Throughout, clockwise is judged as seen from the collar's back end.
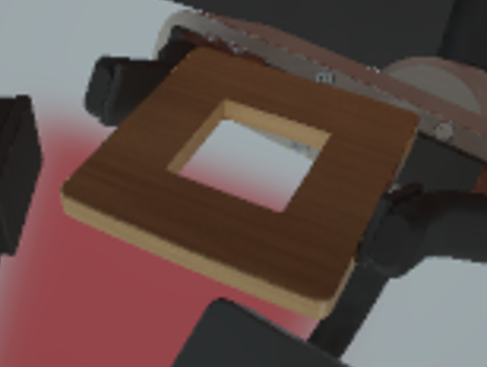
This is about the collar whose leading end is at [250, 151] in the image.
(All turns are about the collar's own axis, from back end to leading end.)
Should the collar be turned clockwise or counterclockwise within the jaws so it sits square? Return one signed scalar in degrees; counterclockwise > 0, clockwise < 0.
+9
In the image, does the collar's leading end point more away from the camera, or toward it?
toward
